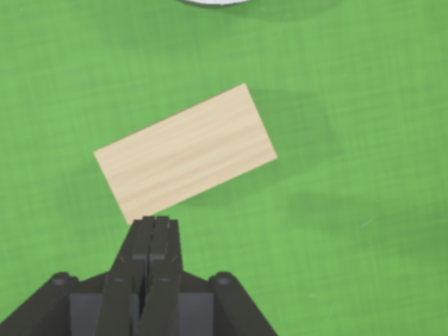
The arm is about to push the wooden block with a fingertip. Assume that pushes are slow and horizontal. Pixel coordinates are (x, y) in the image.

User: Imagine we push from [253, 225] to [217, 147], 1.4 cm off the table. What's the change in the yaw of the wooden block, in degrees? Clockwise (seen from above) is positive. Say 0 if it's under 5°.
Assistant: -24
